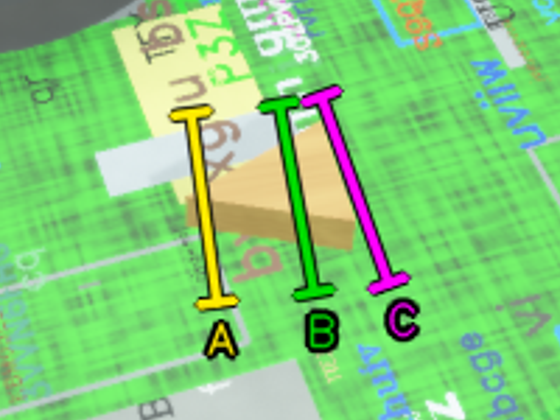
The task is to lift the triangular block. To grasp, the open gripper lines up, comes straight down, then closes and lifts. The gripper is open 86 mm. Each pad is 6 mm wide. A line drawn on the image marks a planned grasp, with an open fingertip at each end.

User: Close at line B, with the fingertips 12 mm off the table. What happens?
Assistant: It's held firmly, and lifts cleanly.
